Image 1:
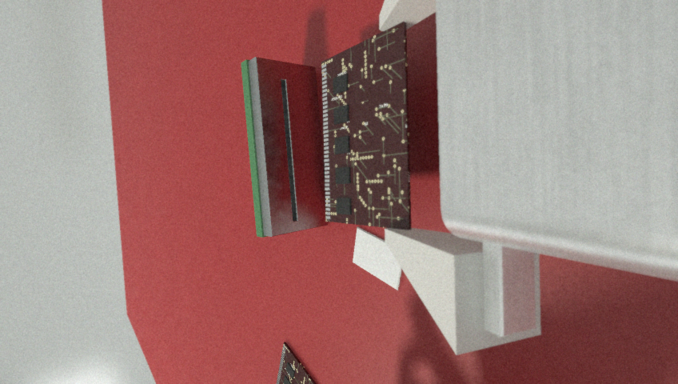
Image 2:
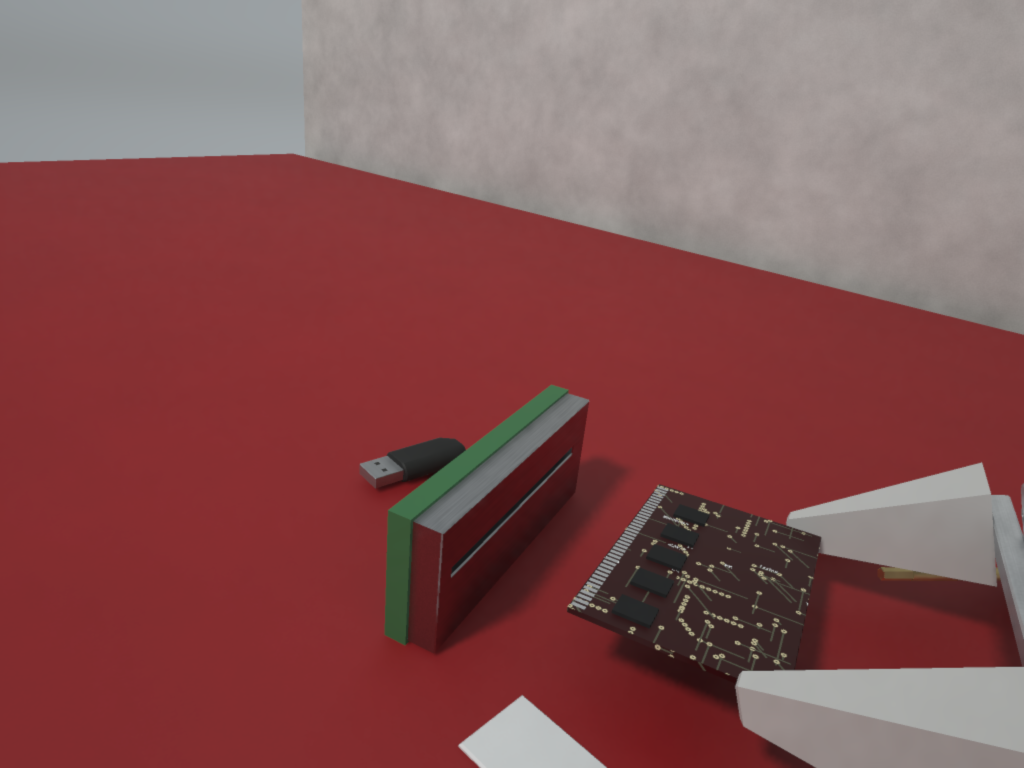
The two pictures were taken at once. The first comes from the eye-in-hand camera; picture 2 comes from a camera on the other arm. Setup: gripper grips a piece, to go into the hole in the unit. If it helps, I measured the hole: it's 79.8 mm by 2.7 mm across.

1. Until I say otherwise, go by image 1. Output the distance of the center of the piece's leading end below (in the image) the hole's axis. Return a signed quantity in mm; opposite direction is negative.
-1

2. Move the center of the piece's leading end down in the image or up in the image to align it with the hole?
down

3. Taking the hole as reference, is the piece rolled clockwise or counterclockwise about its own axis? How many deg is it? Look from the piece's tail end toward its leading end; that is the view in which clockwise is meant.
clockwise, 4°

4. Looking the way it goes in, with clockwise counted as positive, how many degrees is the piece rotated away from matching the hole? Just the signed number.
+4

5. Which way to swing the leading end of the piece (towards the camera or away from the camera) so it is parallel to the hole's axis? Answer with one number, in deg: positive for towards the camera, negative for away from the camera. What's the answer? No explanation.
1

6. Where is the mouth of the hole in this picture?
(289, 151)

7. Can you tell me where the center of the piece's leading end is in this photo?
(324, 141)

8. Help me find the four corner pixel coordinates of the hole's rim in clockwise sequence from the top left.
(281, 80), (285, 81), (297, 219), (293, 220)

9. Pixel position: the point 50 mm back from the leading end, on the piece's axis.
(403, 127)

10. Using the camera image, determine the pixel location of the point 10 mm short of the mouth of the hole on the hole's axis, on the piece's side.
(299, 149)

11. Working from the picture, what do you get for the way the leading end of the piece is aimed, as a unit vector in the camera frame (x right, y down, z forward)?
[-0.64, 0.01, 0.77]

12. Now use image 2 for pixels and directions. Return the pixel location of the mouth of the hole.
(521, 501)

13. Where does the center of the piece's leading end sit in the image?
(619, 537)

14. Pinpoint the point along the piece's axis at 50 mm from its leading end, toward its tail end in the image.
(798, 603)

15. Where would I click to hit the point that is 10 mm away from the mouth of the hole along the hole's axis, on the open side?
(550, 512)

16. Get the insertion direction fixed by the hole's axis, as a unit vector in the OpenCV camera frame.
[-0.88, -0.27, 0.40]

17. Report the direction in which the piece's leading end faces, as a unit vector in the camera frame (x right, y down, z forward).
[-0.88, -0.25, 0.41]

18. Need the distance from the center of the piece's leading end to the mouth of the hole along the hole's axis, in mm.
32 mm

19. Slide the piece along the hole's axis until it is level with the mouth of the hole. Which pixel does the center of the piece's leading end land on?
(523, 501)

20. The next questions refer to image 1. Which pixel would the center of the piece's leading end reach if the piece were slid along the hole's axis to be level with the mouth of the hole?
(290, 148)

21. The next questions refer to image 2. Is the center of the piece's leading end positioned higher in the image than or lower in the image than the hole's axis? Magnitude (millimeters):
0 mm
